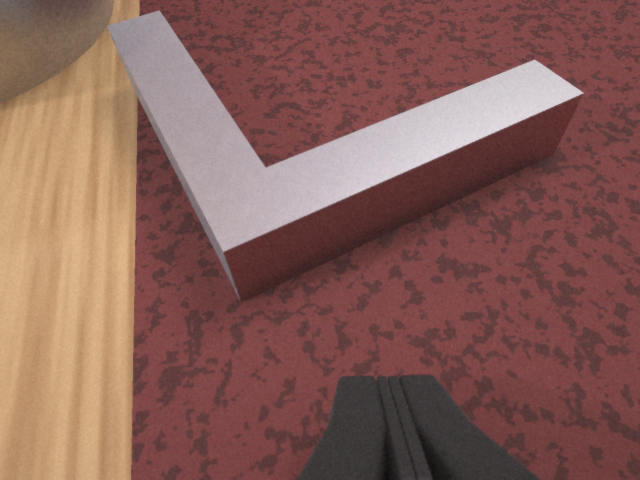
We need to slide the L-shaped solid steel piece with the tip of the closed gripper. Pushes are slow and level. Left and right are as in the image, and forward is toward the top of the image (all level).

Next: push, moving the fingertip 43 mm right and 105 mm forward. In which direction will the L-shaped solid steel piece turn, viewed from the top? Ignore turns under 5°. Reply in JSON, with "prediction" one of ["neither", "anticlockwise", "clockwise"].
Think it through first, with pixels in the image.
The push goes from (387, 411) to (490, 85).
In the image, it goes mostly up.
The center of mass is at (293, 145).
The push's line passes right of the center of mass.
Pushing up, right of the center of mass, turns it counterclockwise.
Answer: {"prediction": "anticlockwise"}

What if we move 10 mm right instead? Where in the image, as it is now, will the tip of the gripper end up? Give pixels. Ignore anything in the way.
(439, 410)

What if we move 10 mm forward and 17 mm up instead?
(391, 331)

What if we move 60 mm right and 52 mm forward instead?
(602, 207)

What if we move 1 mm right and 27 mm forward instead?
(384, 295)
